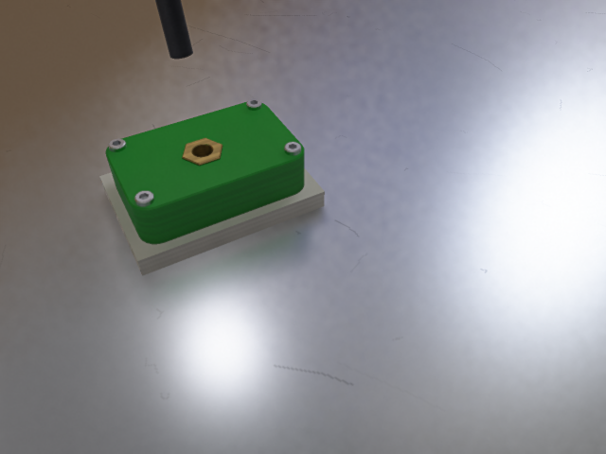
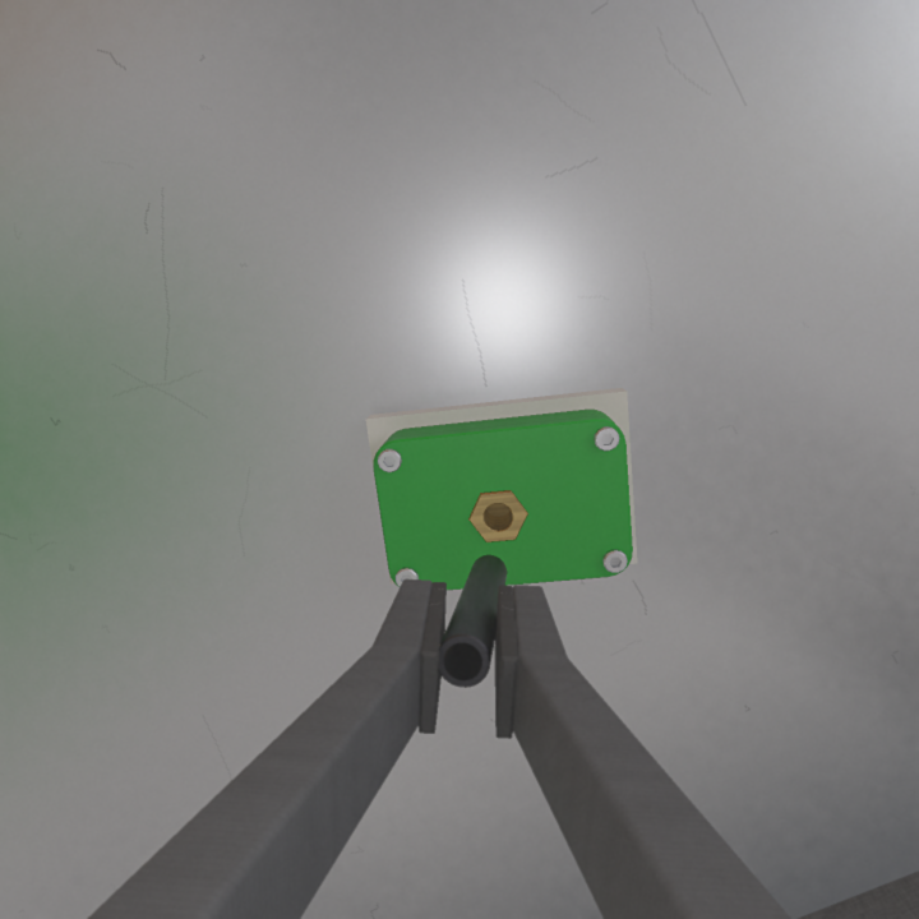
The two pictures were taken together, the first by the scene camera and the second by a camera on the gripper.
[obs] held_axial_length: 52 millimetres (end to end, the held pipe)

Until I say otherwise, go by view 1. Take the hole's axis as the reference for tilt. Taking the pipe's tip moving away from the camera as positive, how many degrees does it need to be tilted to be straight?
8°
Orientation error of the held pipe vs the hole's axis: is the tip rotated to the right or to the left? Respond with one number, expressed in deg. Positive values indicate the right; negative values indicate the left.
4
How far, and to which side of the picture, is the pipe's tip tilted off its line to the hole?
4° to the right
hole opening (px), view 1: (202, 150)
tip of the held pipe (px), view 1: (181, 54)
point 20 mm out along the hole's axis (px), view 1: (195, 107)
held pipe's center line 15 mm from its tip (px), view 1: (170, 9)
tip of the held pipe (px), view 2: (489, 572)
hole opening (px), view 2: (498, 517)
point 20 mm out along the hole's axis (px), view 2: (497, 542)
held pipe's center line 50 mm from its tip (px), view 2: (464, 657)
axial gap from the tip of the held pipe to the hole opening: 41.4 mm
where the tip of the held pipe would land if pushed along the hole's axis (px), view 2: (492, 514)
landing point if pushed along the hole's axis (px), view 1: (197, 150)
